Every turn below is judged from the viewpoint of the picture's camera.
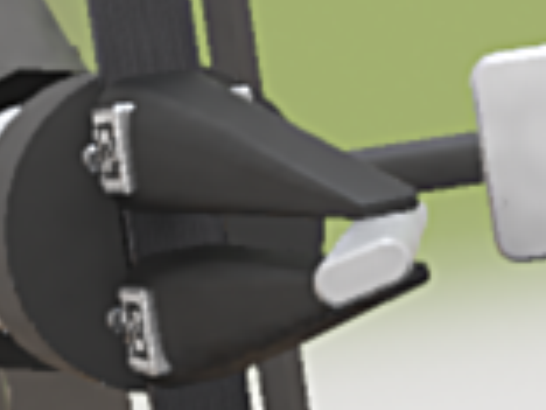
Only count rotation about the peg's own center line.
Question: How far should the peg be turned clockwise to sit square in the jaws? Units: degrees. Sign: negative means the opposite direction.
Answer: 14
